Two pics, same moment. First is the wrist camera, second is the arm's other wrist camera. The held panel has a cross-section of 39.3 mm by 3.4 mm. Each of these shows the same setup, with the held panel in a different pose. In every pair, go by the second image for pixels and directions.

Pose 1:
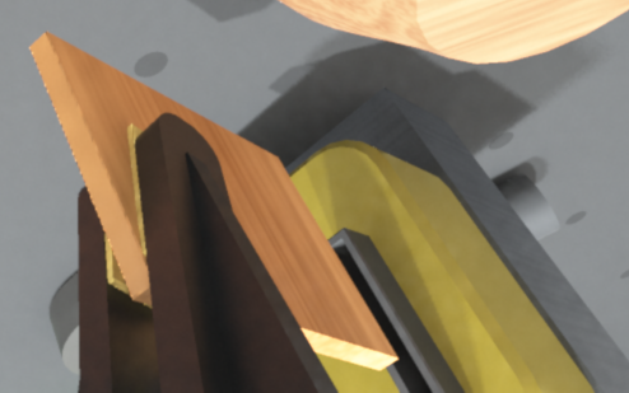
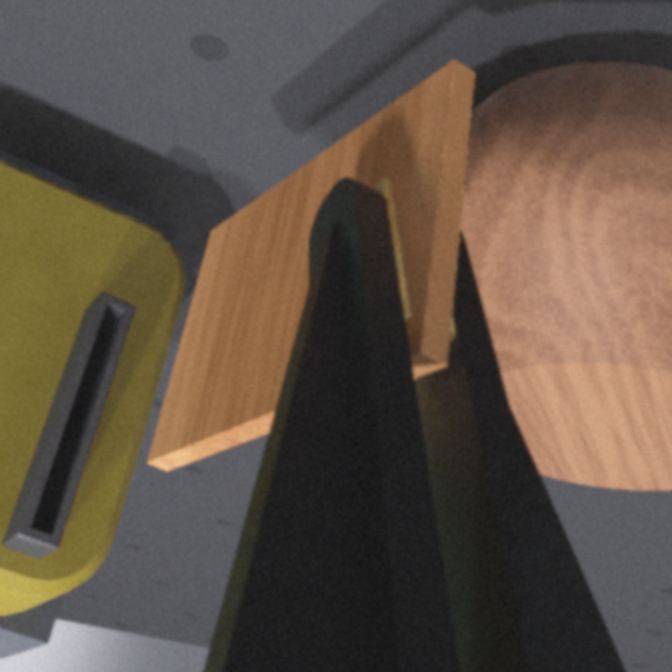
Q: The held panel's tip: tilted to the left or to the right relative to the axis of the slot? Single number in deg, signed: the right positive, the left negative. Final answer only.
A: -5
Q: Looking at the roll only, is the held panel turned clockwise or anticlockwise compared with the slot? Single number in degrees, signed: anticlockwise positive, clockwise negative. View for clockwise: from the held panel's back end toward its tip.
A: 1
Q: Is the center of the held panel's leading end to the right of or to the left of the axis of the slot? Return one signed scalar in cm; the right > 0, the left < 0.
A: 0.90
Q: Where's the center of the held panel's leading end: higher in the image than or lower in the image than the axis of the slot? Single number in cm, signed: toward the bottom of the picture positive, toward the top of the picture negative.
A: -0.53

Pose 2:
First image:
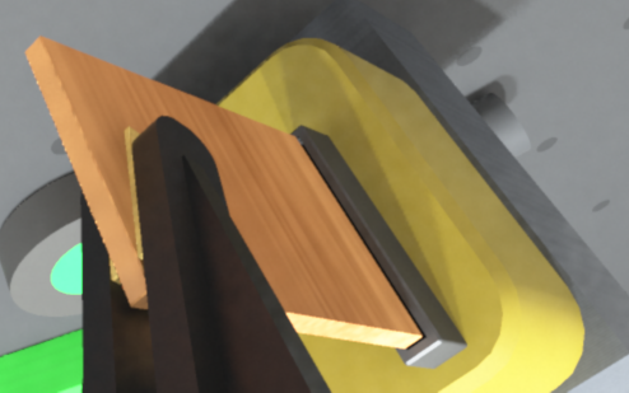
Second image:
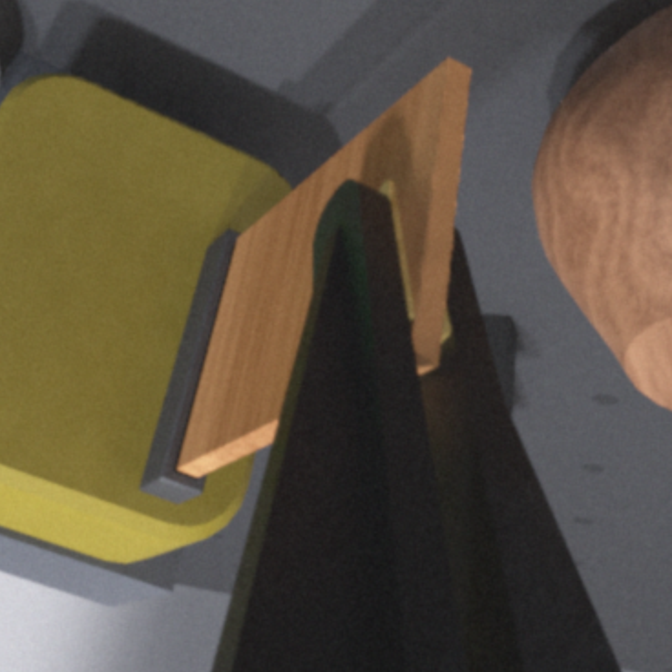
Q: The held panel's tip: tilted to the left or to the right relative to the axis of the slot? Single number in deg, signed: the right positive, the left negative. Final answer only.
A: 0
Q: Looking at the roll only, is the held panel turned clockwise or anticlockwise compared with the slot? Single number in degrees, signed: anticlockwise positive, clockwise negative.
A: 0
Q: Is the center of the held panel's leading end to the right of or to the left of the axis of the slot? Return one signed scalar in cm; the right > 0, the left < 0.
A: 0.00
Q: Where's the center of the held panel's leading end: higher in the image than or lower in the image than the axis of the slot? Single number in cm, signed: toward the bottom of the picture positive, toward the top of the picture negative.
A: 0.00

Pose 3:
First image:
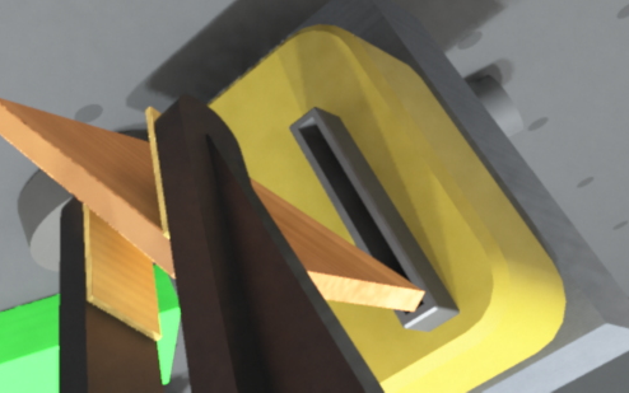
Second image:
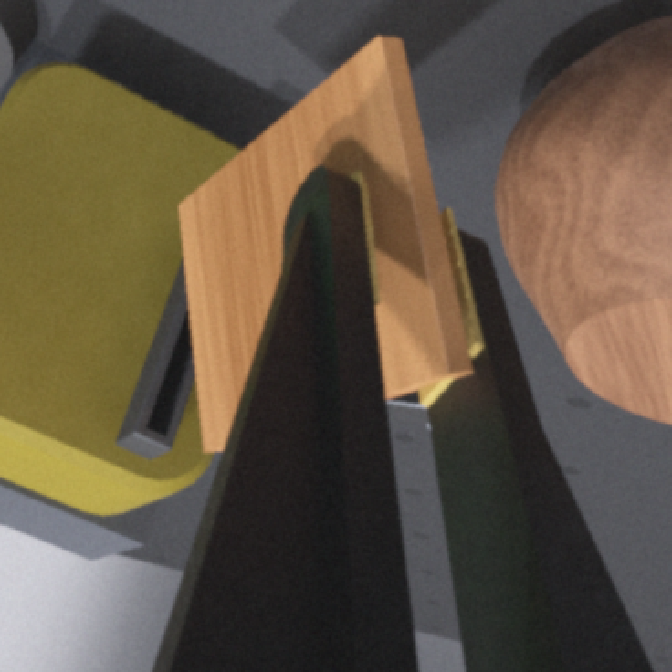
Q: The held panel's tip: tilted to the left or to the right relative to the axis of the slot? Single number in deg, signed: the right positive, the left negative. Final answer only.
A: 0
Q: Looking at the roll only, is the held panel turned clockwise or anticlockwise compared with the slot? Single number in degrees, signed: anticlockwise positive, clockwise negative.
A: 27
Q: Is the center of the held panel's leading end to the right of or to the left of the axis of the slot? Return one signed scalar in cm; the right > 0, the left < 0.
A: -0.44
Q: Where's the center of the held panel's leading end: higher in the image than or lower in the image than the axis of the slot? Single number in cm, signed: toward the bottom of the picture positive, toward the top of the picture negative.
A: 0.44

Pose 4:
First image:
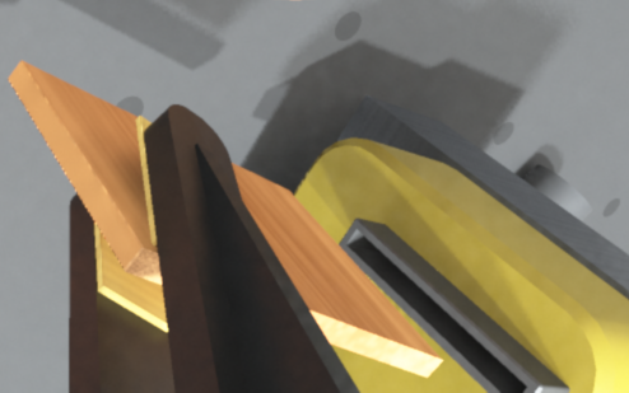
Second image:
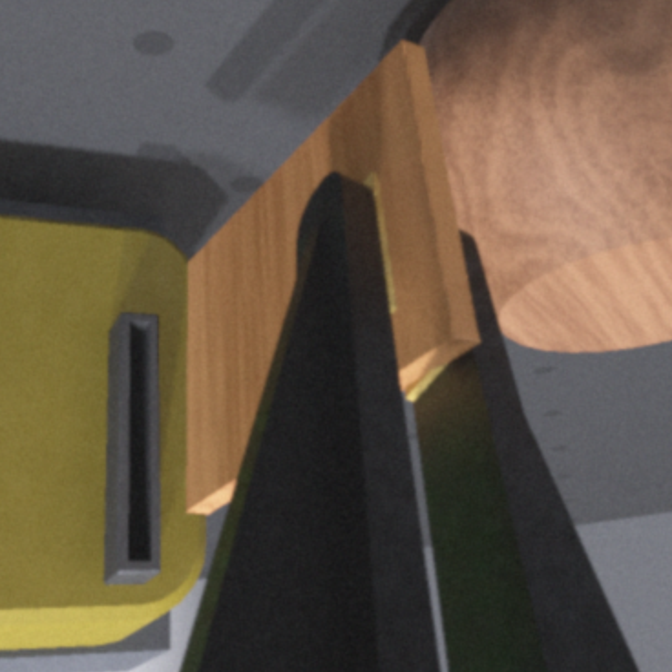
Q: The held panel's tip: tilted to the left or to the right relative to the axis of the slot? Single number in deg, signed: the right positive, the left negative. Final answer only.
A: -8
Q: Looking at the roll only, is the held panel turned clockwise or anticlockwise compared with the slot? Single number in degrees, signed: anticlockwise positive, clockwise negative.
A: -3
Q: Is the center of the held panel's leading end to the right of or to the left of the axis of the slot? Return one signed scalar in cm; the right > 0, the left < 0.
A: 0.29
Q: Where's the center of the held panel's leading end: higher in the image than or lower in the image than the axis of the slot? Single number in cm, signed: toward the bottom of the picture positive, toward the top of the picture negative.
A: -0.19
